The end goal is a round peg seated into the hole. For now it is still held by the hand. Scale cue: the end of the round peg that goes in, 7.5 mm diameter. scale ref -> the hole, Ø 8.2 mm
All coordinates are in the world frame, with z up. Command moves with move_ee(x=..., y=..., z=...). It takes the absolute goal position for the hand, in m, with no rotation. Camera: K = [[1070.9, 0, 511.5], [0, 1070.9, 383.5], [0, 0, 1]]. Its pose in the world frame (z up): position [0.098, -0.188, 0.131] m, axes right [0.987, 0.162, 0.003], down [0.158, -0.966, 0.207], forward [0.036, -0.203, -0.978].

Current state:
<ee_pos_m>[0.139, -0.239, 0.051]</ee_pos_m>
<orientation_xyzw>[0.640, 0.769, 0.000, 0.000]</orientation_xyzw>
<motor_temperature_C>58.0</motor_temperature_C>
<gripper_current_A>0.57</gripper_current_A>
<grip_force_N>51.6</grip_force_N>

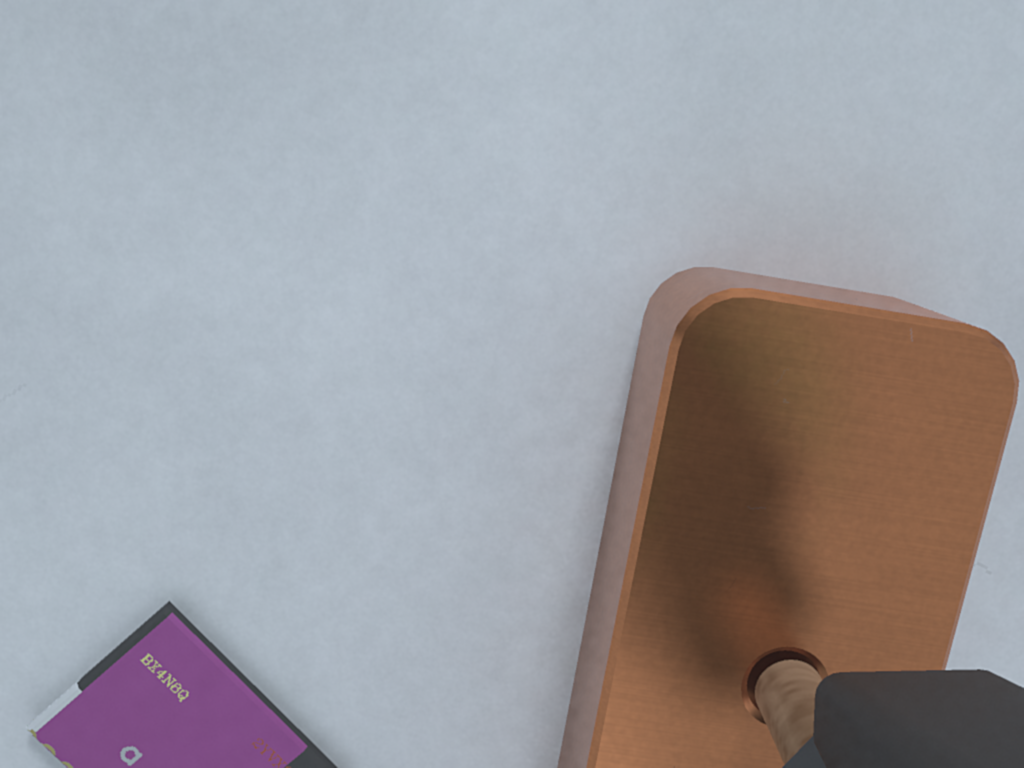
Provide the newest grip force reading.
51.6 N
